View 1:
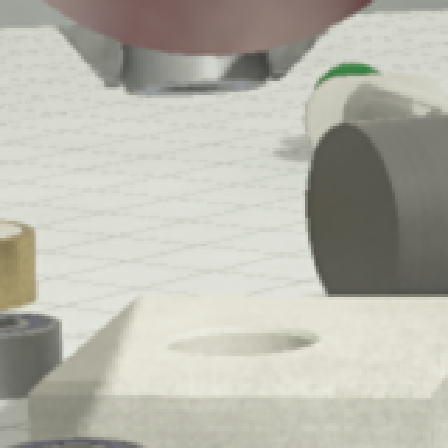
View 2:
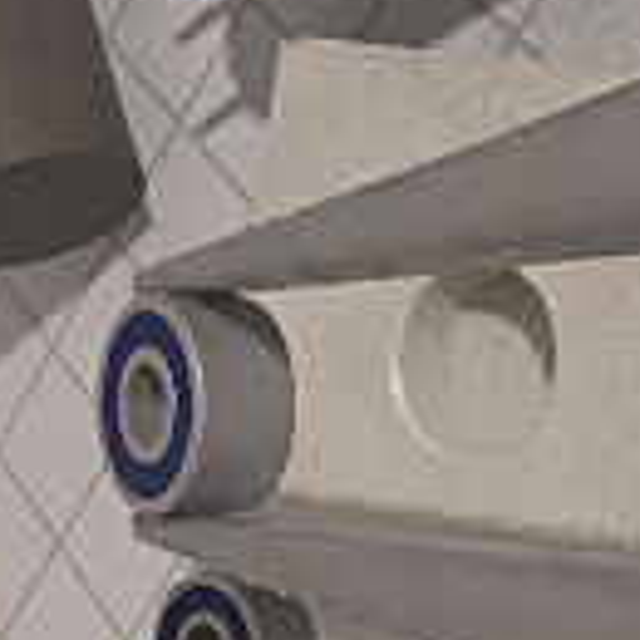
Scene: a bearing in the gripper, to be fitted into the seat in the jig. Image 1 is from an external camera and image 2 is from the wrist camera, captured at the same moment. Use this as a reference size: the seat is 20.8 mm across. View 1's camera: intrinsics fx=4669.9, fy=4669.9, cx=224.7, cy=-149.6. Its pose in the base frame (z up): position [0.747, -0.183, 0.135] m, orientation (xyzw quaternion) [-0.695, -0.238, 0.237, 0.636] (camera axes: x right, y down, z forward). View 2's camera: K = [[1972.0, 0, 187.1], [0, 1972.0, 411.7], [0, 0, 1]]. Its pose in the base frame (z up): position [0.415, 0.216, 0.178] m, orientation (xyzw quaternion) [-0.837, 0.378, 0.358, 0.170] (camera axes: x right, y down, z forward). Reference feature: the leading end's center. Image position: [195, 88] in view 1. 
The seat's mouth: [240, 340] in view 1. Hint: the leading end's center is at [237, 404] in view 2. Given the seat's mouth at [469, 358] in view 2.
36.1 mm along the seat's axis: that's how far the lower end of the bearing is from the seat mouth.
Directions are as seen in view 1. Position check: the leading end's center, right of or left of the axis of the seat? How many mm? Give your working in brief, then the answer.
Leading end at [195, 88], seat at [240, 340]
Gap along the axis ≈ 36.1 mm
Pushed straight in, it lands at [202, 344]
Its miss has a component of 38.1 px left
Scale that way ≈ 7.12 px/mm
Offset = 38.1 / 7.12 = 5.4 mm
Answer: 5.4 mm left

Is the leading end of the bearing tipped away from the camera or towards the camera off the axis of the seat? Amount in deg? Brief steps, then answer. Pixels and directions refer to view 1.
If it were straight, the bearing would be seen about 83° from end-on
It's seen about 96° from end-on
Its tail end leans 96 - 83 = 13° away from the camera, so its leading end points towards the camera
Answer: 13° towards

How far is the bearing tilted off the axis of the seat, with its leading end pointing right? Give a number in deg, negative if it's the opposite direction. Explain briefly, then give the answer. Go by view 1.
Leading end at [195, 88]
10 mm back along its center line: [191, 17]
If it were straight, that would be at [193, 17]
The difference has a component of 2.1 px left
At about 7.16 px/mm, that's 2.1 / 7.16 = 0.3 mm
Its tail end leans asin(0.3 / 10) = 2° that way, so its leading end points right
Answer: 2
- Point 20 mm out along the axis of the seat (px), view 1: [236, 199]
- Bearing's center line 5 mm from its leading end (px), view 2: [190, 404]
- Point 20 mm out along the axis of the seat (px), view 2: [341, 352]
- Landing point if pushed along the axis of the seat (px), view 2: [482, 410]
